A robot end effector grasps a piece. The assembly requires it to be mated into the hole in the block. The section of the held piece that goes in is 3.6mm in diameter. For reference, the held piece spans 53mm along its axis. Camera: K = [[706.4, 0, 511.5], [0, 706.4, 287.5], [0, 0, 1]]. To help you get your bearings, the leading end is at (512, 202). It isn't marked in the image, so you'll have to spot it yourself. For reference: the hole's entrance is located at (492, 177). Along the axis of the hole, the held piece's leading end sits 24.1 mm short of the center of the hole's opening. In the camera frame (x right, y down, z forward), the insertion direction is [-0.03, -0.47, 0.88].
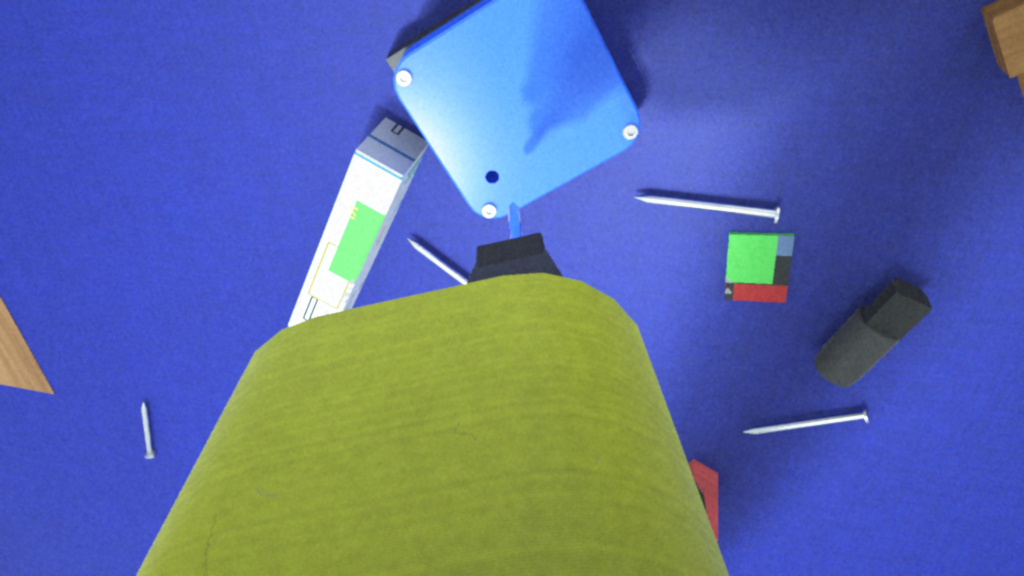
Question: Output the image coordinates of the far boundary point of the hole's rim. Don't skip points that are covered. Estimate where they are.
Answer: (492, 183)
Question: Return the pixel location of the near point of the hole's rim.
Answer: (491, 170)
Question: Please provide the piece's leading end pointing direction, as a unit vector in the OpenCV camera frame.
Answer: [-0.03, -0.47, 0.88]
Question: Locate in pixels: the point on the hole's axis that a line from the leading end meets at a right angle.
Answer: (492, 201)
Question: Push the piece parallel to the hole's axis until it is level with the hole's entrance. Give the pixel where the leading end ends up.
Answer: (510, 178)
